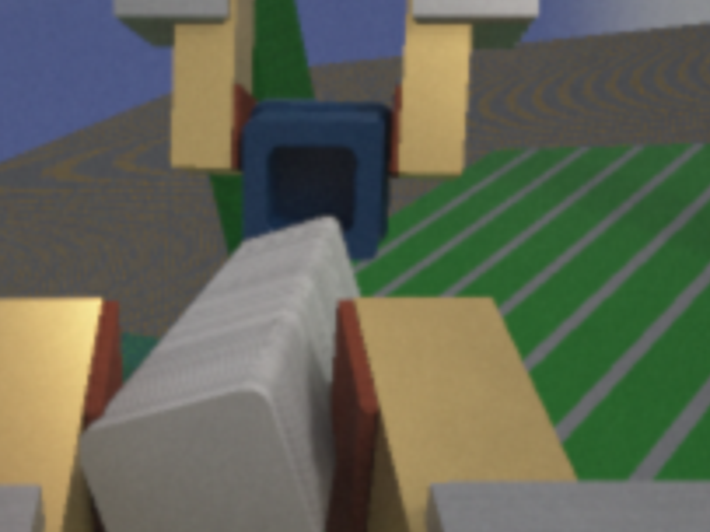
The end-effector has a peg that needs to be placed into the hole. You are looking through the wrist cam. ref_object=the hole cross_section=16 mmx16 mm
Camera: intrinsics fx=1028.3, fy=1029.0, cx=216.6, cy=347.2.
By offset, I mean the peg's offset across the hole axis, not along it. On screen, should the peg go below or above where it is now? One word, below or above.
above
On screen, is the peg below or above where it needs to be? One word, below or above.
below
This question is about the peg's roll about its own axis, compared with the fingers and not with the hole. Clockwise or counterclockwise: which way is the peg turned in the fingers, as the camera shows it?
counterclockwise
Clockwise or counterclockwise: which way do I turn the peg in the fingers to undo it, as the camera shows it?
clockwise
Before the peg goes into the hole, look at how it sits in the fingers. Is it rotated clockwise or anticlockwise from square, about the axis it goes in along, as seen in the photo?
It's rotated anticlockwise from square.
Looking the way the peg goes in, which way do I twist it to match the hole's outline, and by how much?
Clockwise, 19°
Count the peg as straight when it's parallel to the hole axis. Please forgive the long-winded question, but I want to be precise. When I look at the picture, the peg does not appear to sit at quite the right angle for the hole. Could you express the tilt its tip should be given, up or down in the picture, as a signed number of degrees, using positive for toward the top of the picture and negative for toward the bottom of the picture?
+2°
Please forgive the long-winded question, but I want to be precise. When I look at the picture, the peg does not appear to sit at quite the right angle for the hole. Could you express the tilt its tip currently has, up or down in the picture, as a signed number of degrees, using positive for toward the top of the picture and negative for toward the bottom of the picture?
-2°
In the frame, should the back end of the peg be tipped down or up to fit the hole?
down
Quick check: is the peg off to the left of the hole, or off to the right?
It's off to the right.
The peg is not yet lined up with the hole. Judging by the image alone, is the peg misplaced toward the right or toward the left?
Toward the right
